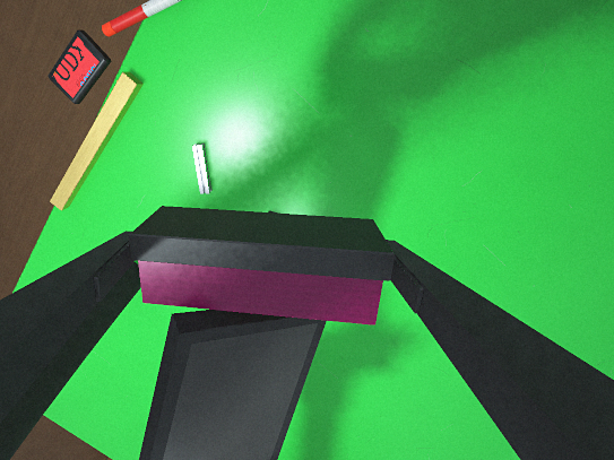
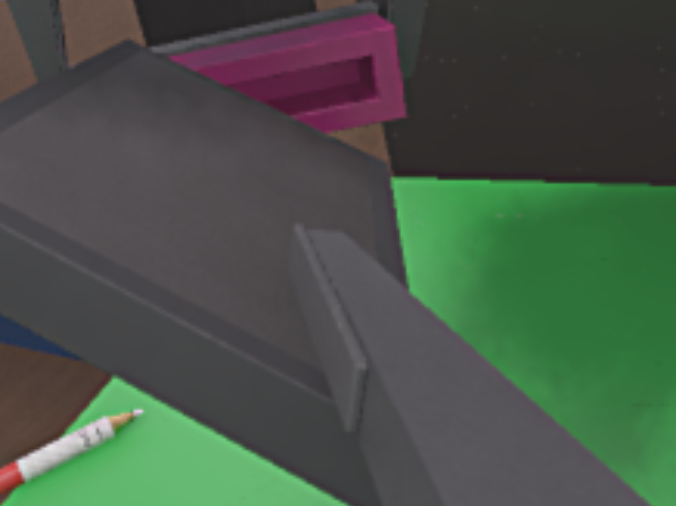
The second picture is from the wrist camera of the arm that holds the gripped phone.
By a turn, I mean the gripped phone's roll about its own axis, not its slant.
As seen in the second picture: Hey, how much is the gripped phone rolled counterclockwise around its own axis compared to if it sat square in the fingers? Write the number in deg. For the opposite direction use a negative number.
-21
